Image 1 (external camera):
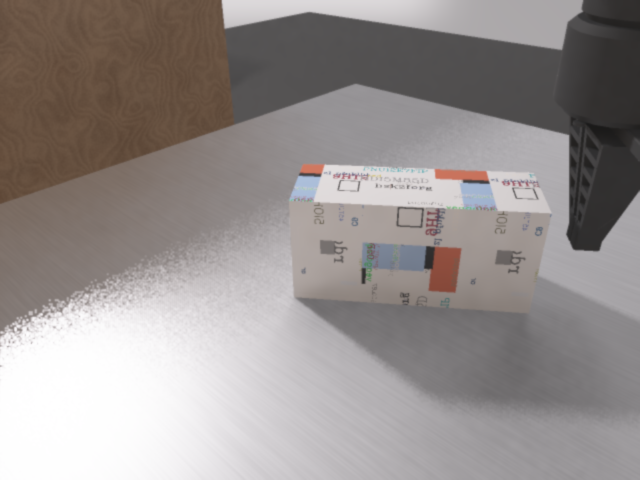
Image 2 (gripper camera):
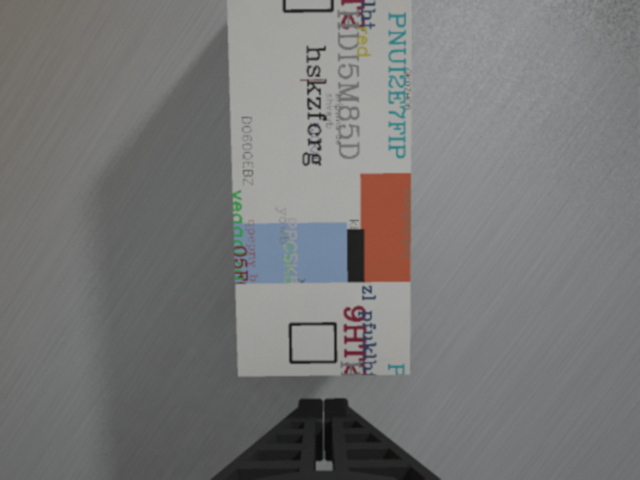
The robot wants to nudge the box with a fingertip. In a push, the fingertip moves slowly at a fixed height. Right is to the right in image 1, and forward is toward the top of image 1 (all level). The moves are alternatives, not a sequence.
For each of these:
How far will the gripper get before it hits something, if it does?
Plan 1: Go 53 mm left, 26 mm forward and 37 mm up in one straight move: About 22 mm
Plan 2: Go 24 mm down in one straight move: All the way
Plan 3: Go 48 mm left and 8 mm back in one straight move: About 18 mm
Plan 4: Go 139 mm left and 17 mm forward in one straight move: About 16 mm
